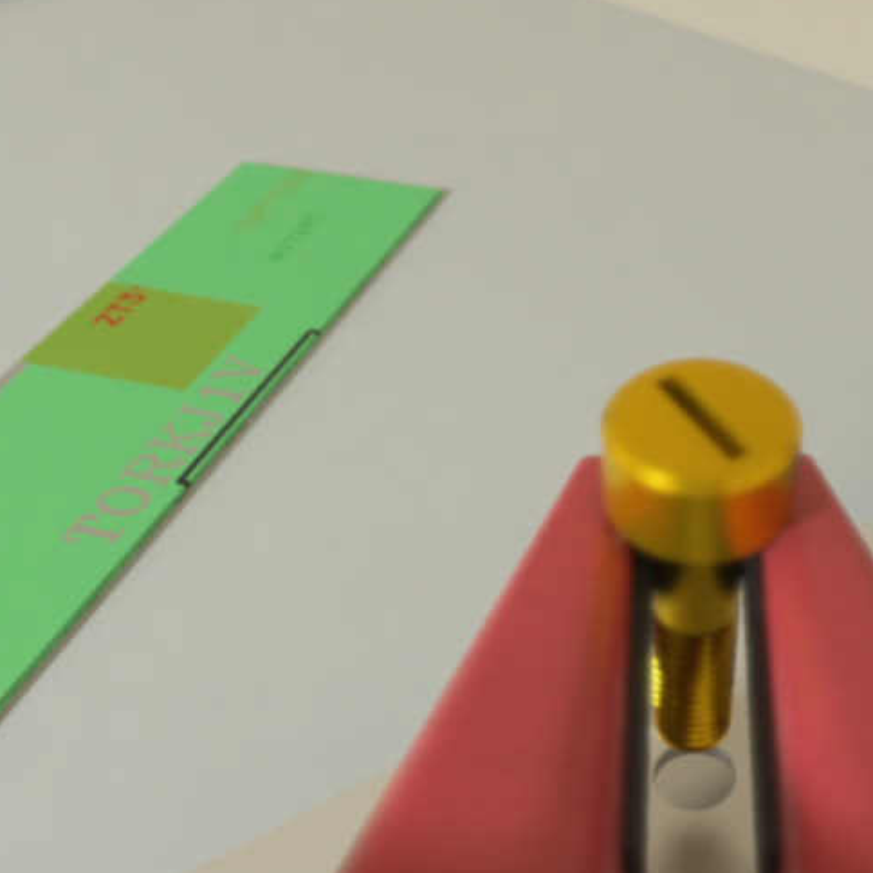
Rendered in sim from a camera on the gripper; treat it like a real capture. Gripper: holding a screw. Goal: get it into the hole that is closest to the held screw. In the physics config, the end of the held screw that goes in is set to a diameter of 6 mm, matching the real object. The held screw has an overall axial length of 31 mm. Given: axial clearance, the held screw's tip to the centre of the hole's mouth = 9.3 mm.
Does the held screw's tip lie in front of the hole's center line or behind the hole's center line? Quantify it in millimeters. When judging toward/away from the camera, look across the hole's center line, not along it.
1.5 mm in front
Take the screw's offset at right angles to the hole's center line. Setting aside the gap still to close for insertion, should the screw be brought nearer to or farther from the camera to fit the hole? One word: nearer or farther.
farther
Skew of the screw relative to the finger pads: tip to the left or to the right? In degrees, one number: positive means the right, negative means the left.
-2
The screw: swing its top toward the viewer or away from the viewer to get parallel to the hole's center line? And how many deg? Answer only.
3° away
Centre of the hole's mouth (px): (694, 775)
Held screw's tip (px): (692, 721)
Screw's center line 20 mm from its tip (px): (697, 543)
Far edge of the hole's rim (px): (693, 741)
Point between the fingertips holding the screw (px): (696, 485)
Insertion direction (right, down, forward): [0.00, 0.69, 0.72]
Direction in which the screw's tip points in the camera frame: [-0.03, 0.65, 0.76]
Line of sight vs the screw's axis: 34°
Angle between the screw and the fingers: 87°
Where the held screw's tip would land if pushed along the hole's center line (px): (693, 790)
